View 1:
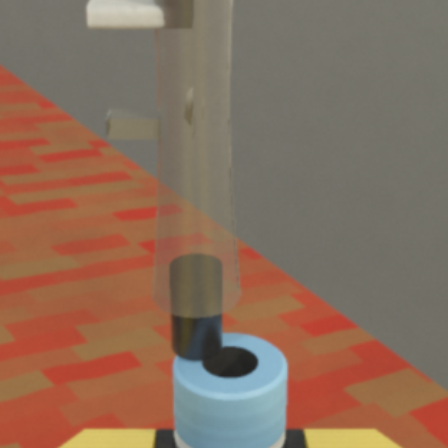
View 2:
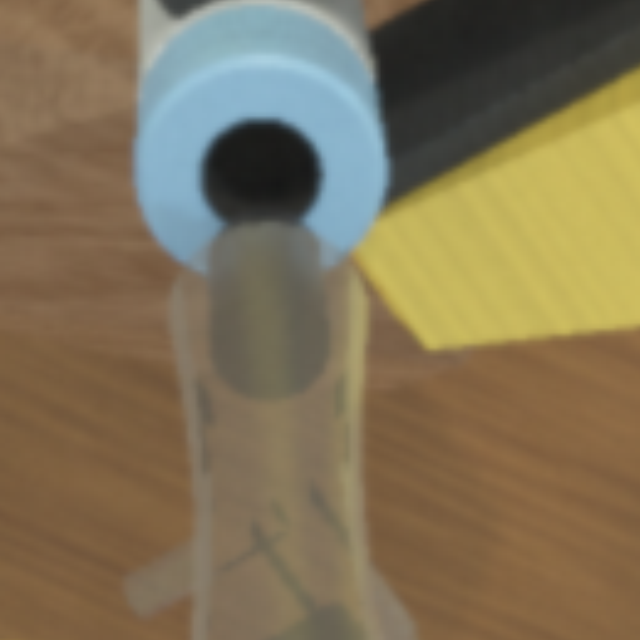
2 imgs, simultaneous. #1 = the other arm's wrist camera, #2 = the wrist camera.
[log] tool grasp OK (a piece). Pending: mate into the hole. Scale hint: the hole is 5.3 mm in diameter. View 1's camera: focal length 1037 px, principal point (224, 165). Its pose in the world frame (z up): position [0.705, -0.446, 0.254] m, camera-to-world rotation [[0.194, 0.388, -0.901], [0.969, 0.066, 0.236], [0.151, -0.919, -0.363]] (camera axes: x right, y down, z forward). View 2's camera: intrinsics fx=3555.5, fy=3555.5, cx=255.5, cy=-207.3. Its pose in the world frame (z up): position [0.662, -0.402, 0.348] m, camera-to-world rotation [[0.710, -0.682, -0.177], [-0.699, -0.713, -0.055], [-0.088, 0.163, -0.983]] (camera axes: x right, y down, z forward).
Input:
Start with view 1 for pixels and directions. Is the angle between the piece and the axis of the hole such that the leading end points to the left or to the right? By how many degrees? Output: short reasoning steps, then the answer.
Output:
Leading end at (197, 347)
30 mm back along its center line: (193, 41)
If it were straight, that would be at (193, 41)
The difference has a component of 0.0 px to the left
At about 12.01 px/mm, that's 0.0 / 12.01 = 0.0 mm
Its back end leans asin(0.0 / 30) = 0° that way
Final answer: 0°
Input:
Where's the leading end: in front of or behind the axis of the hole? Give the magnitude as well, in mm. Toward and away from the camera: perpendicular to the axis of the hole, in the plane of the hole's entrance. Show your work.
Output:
View 1: leading end at (197, 347), hole at (230, 361)
View 2: leading end at (264, 259), hole at (261, 175)
Let g be the gap along the axis, d the offset away from view 1's camera, and s the offset to the right in view 1
s ≈ -3.1 mm
In view 1 it looks 1.4 mm out along the axis: 0.83 g + 0.56 d + 0.01 s = 1.4
In view 2 it looks 0.0 mm across the axis (right is positive): -0.86 d - 0.52 s = 0.0
Solving: g = 0.5 mm, d = 1.9 mm
Final answer: behind, 1.9 mm
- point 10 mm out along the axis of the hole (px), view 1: (230, 267)
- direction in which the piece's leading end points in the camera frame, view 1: [0.00, 0.92, 0.40]
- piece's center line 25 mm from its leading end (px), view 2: (280, 536)
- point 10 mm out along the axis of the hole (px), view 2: (266, 270)
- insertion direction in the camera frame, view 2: [-0.02, -0.27, 0.96]
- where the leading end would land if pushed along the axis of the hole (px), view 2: (264, 255)
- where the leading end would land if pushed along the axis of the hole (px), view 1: (197, 350)
